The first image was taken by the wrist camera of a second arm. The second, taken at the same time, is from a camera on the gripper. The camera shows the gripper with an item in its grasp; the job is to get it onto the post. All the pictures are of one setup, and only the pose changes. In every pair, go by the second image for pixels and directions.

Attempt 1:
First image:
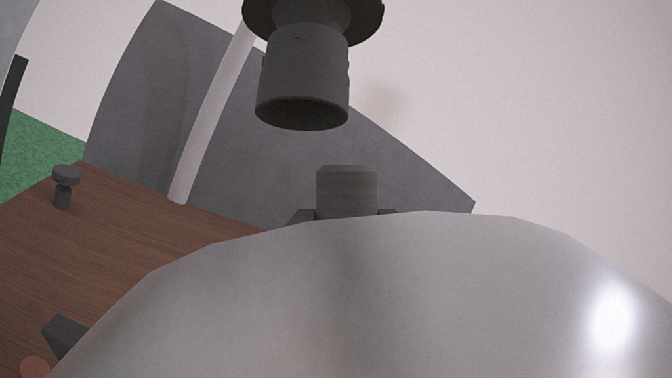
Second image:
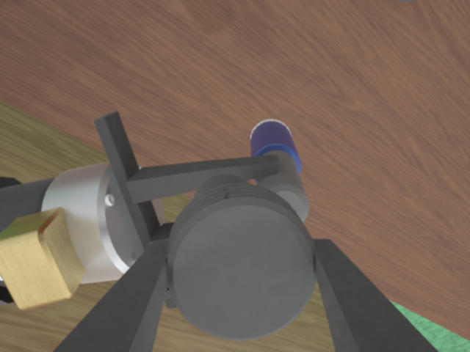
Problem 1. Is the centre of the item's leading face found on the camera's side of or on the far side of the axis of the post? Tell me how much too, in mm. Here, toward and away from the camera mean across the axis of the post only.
8 mm to the camera's side

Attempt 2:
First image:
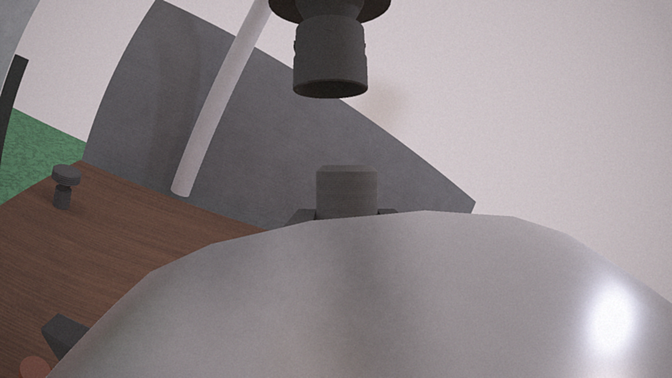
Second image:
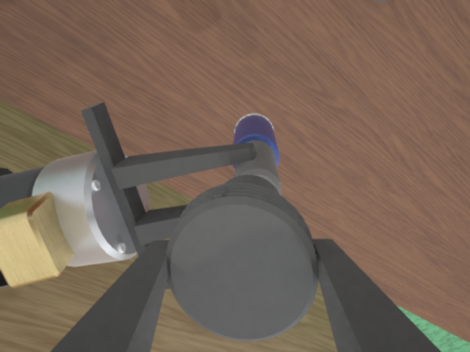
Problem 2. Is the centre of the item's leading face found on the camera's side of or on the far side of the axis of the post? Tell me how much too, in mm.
5 mm to the camera's side
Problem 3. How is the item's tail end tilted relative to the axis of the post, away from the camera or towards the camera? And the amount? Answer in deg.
0 deg

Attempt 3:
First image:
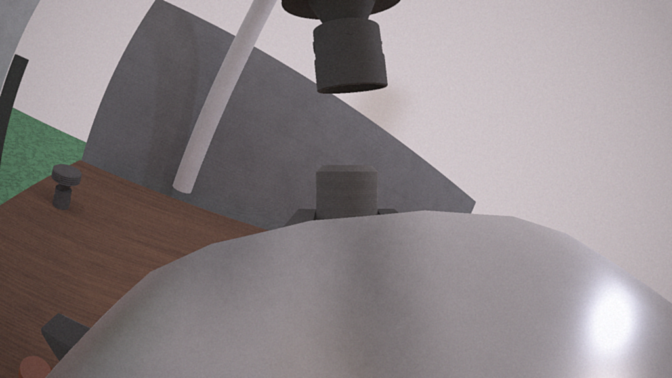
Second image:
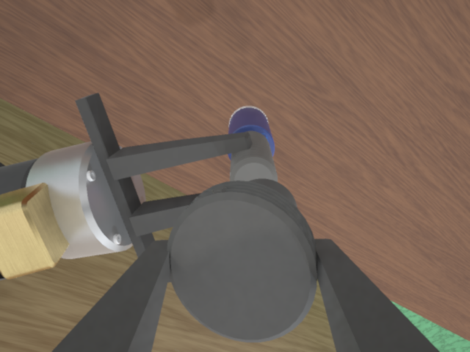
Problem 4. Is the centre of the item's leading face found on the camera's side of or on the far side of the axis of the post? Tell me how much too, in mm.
2 mm to the far side
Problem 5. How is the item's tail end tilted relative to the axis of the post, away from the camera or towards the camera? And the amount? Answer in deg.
4 deg towards
